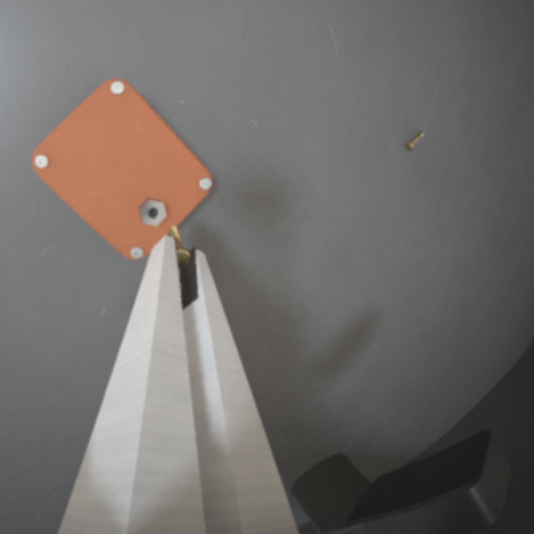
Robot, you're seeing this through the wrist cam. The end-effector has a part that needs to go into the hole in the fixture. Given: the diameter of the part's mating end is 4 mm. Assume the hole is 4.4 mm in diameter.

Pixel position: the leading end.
x=173, y=229

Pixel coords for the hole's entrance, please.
x=153, y=213

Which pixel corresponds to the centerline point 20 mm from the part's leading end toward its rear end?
x=179, y=257

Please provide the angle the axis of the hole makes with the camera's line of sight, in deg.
20°

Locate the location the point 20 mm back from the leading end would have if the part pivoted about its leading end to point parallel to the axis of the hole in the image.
x=191, y=246

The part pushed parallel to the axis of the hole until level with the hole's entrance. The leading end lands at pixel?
x=162, y=217

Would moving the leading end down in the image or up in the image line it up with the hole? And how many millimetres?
up, 2.4 mm

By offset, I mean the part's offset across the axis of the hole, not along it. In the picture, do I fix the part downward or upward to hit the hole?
Fix it upward in the picture.

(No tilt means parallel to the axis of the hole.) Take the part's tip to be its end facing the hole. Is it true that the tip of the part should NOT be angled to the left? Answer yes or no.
no

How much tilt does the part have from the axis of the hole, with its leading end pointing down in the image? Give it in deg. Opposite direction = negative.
-11
